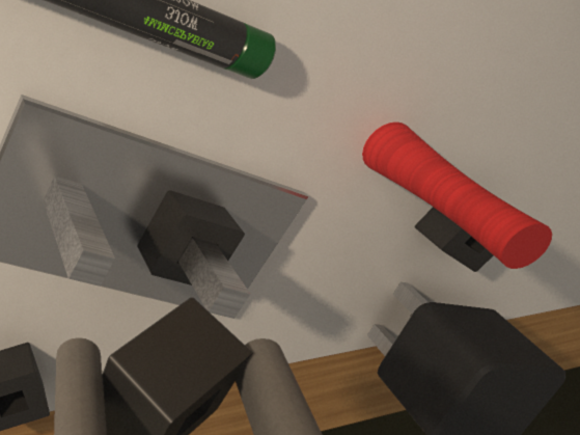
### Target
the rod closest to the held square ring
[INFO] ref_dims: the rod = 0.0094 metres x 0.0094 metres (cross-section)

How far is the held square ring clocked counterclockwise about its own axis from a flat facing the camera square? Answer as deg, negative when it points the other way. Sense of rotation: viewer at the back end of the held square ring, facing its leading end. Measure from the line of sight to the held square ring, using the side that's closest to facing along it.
-31
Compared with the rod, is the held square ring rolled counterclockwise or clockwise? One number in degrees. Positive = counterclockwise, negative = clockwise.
23
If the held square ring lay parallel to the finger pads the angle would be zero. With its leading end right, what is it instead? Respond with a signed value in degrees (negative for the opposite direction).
-40
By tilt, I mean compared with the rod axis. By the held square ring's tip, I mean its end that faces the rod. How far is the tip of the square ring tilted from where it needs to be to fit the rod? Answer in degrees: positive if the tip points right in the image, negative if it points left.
-22°
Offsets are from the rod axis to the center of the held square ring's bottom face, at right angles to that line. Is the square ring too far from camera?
No
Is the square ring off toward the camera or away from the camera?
toward the camera
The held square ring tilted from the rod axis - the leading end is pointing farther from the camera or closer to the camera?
closer
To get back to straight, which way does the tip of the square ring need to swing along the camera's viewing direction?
Away from the camera
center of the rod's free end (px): (91, 268)
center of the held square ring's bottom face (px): (139, 356)
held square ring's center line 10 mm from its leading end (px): (175, 393)
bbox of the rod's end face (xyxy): [68, 250, 115, 286]
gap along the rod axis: 0.0418 m
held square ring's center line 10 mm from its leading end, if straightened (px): (154, 394)
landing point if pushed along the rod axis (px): (91, 240)
